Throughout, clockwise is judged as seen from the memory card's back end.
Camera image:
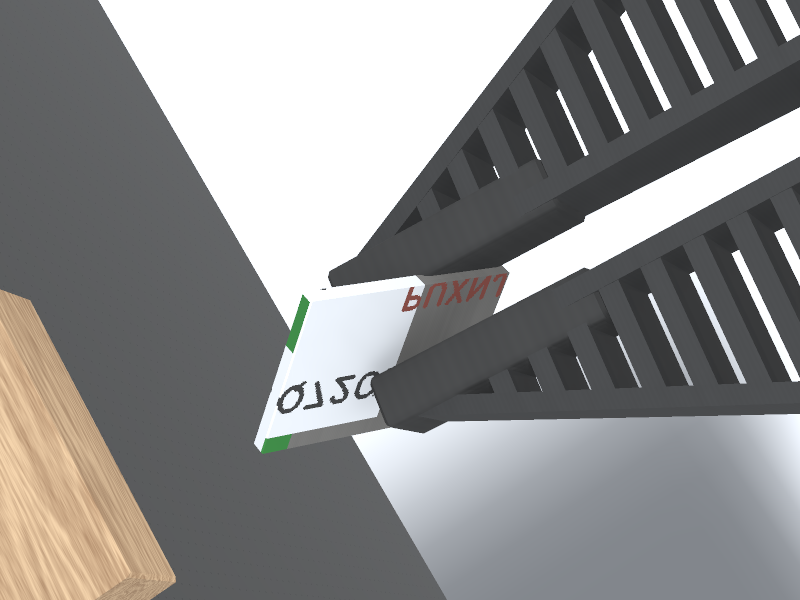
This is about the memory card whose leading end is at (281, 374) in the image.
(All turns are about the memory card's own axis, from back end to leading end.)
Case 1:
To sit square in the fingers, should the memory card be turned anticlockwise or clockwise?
Anticlockwise
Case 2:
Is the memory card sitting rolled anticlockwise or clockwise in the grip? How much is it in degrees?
27° clockwise
